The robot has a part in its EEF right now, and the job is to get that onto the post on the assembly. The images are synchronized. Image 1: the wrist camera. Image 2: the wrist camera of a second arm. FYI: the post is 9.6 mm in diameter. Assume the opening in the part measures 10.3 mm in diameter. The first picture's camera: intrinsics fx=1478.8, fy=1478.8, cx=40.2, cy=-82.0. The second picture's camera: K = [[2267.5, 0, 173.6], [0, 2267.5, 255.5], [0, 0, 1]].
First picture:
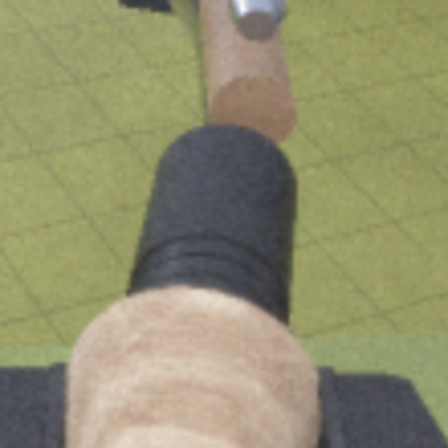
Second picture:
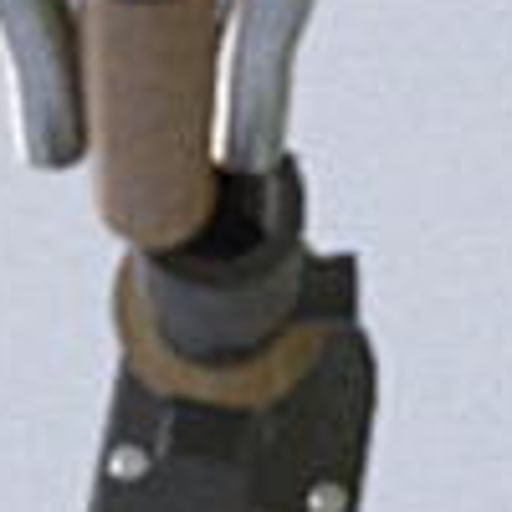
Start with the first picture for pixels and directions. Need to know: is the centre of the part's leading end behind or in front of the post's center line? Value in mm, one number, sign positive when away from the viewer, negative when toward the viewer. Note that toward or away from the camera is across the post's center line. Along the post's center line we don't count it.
4

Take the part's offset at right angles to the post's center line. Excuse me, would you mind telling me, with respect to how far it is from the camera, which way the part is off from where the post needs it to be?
Too far from the camera

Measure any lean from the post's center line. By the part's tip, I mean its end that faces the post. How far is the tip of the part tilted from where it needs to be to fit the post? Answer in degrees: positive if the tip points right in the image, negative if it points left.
+7°

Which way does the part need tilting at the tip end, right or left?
Left
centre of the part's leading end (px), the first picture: x=225, y=185
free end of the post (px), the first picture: x=252, y=114
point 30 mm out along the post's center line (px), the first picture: x=275, y=266
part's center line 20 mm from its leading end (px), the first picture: x=209, y=293
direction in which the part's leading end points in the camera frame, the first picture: [0.19, -0.34, 0.92]
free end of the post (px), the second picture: x=151, y=192
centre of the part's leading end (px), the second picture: x=217, y=202
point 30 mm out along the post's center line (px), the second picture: x=154, y=323
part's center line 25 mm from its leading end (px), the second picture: x=219, y=276
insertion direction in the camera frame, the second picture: [0.00, -0.37, -0.93]
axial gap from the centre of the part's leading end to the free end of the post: 7 mm
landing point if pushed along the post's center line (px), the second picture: x=218, y=166
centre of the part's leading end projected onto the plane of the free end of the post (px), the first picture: x=222, y=153
